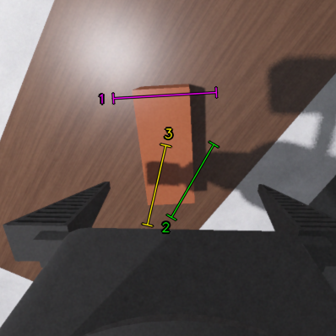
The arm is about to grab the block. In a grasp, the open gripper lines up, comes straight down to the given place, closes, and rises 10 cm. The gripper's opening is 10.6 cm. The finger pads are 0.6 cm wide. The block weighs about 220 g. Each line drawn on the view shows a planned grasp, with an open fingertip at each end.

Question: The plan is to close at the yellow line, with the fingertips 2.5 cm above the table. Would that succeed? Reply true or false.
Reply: false
